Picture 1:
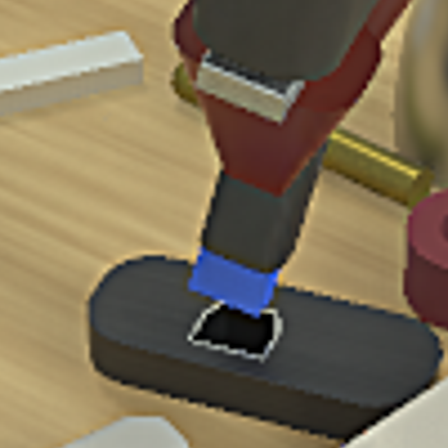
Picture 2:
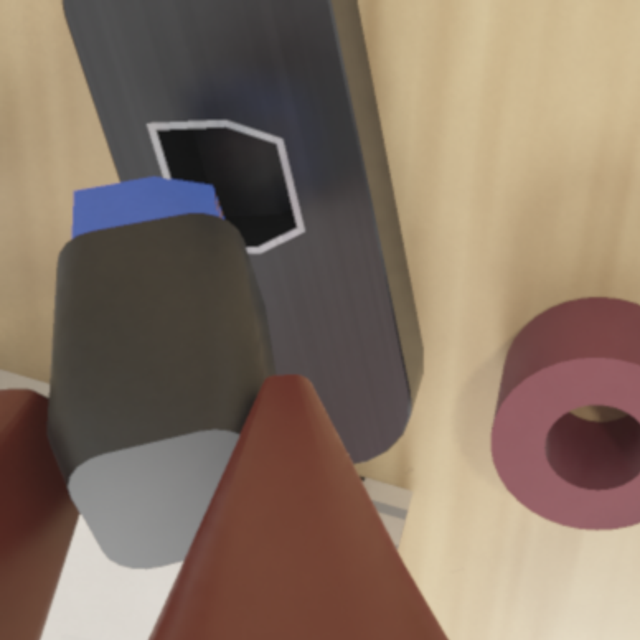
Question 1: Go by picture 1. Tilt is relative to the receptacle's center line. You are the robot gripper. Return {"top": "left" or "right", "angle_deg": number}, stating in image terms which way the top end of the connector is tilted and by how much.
{"top": "right", "angle_deg": 16.0}
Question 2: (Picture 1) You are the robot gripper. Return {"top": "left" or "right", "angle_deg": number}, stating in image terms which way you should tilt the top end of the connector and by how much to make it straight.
{"top": "left", "angle_deg": 16.0}
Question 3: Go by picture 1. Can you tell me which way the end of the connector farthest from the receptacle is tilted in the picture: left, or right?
Right
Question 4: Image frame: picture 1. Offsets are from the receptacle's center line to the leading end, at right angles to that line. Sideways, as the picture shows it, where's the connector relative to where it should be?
Too far left
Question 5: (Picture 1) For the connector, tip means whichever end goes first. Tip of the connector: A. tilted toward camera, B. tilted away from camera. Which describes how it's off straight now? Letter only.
A
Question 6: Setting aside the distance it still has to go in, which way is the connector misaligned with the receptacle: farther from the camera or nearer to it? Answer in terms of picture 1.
Nearer
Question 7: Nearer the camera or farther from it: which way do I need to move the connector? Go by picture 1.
Farther from it.
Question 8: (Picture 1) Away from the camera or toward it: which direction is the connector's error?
Toward the camera.
